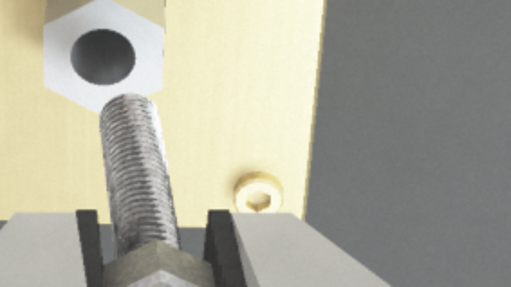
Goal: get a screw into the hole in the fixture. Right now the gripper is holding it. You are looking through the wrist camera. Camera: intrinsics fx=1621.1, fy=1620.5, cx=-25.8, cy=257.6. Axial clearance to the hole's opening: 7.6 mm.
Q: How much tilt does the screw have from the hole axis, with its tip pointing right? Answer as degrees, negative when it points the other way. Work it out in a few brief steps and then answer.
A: Tip at (128, 117)
20 mm back along its center line: (145, 233)
If it were straight, that would be at (119, 237)
The difference has a component of 25.9 px right
At about 11.26 px/mm, that's 25.9 / 11.26 = 2.3 mm
Its tail end leans asin(2.3 / 20) = 7° that way, so its tip points left
So: -7

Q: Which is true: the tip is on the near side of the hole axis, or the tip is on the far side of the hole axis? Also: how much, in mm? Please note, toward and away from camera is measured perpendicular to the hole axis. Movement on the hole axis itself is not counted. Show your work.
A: Tip at (128, 117), hole at (102, 57)
Gap along the axis ≈ 7.6 mm
Pushed straight in, it lands at (131, 77)
Its miss has a component of 17.7 px to the far side
Scale that way ≈ 8.45 px/mm
Offset = 17.7 / 8.45 = 2.1 mm
So: Far side, 2.1 mm

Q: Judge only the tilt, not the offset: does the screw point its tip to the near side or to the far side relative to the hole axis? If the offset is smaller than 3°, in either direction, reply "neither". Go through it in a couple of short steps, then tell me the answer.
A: If it were straight, the screw would be seen about 32° from end-on
It's seen about 31° from end-on
Its tail end leans 32 - 31 = 1° to the near side, so its tip points to the far side
So: neither

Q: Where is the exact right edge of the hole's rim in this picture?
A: (135, 60)

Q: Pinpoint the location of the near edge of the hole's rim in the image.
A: (105, 28)

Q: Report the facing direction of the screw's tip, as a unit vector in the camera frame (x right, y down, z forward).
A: [0.00, -0.59, 0.81]

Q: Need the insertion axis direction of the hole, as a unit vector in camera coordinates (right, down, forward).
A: [0.12, -0.61, 0.79]

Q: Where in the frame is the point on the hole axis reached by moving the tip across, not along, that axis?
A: (98, 96)
